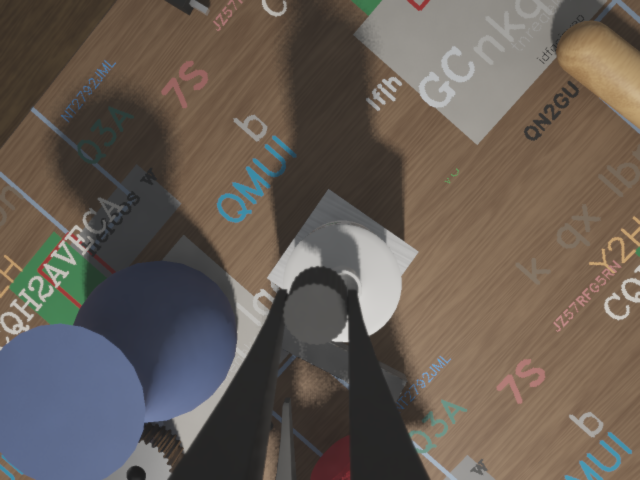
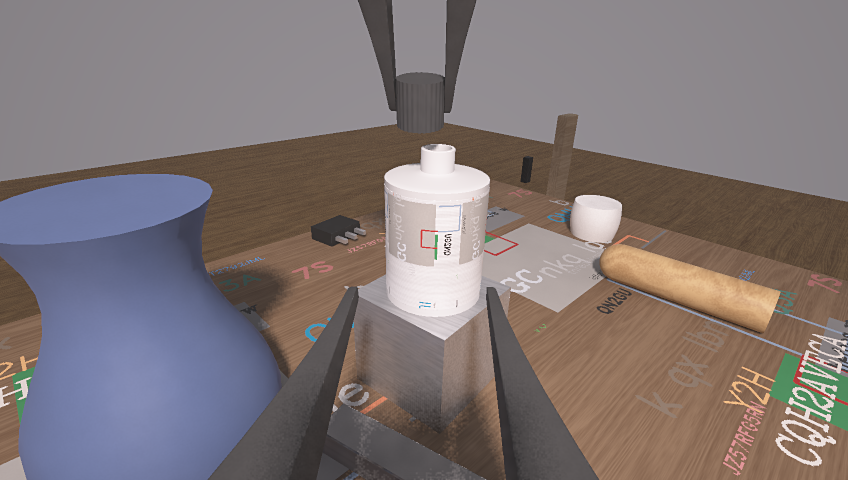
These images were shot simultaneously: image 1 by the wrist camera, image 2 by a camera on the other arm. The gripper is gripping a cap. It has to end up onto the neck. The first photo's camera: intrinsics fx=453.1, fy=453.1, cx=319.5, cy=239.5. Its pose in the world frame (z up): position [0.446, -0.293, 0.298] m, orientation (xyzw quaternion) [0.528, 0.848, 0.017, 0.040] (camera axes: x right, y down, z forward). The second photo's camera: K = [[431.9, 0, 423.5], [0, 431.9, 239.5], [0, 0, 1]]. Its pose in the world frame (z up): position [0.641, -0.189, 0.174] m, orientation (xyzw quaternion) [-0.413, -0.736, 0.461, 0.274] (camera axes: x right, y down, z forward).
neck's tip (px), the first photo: (341, 289)
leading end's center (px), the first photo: (318, 293)
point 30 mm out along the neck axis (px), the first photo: (341, 307)
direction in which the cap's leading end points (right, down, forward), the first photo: [0.05, -0.22, 0.97]
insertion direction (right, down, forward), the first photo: [0.05, -0.07, 1.00]
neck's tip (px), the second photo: (438, 147)
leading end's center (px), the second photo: (420, 125)
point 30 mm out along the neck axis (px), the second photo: (440, 75)
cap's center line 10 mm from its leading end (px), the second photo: (420, 102)
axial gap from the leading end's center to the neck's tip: 9.5 mm
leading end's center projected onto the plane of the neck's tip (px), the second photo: (419, 146)
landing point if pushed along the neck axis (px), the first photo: (320, 288)
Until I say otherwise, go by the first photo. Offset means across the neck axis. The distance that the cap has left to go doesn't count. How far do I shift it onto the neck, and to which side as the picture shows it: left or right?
8.2 mm to the right
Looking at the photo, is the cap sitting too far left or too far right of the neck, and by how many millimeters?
Too far left, 8.2 mm
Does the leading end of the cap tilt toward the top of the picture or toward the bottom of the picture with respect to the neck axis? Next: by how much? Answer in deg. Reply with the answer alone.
9 degrees up
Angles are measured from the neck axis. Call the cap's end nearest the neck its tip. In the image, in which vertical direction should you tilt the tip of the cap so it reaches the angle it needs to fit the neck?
Down
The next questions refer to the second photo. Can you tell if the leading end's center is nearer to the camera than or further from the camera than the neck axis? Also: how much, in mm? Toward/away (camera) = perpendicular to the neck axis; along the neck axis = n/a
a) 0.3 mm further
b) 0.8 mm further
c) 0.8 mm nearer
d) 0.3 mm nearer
b
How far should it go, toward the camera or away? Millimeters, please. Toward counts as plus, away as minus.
+0.8 mm
